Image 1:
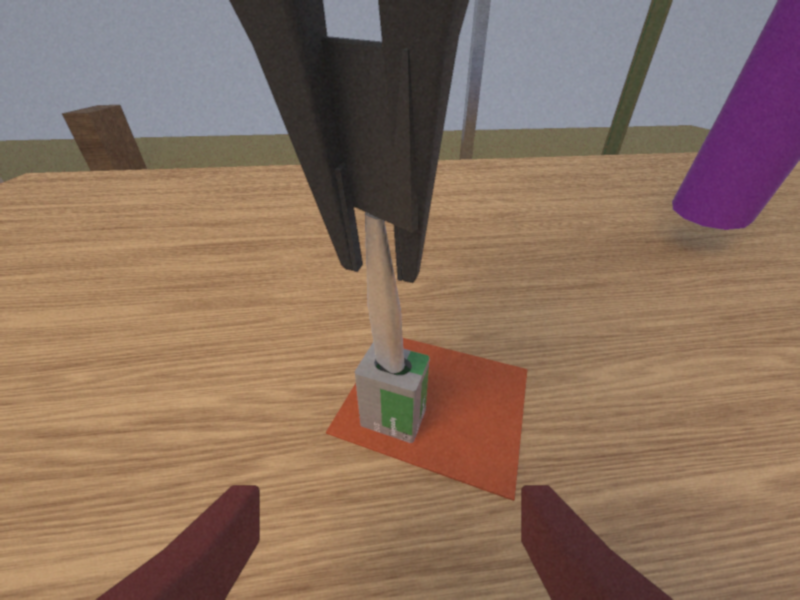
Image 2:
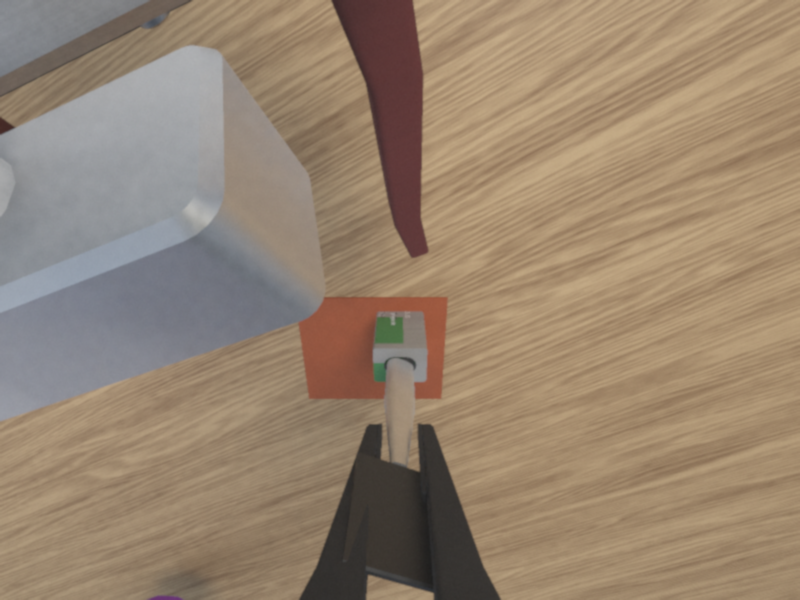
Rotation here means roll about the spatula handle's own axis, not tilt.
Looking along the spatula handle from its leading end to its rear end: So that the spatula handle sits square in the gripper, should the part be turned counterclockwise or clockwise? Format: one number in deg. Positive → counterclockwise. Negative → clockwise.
-21
